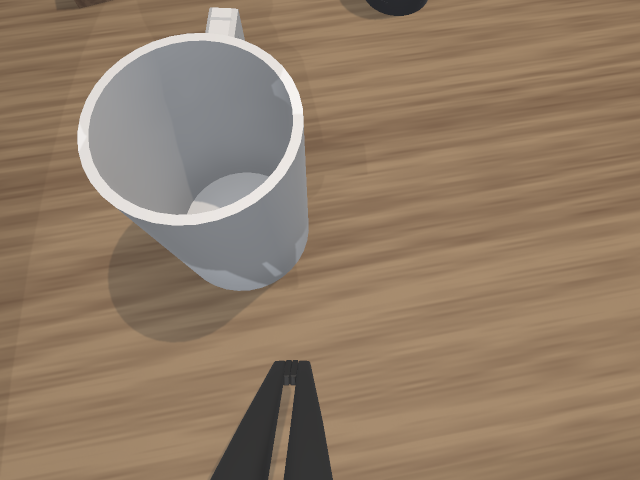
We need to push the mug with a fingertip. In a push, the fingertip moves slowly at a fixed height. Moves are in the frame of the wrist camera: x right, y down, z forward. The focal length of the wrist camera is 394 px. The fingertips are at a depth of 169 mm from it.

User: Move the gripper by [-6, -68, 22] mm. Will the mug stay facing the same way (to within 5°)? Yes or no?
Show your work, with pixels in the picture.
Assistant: The push goes from [292, 364] to [282, 208].
In the picture, it goes mostly up.
The center of mass is at [229, 182]. Projected to the push's height, it's at [232, 188].
The push's line passes right of the center of mass.
Pushing up, right of the center of mass, turns it counterclockwise.
Answer: No

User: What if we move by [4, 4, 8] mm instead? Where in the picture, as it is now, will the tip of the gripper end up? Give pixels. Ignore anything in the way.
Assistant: [302, 368]
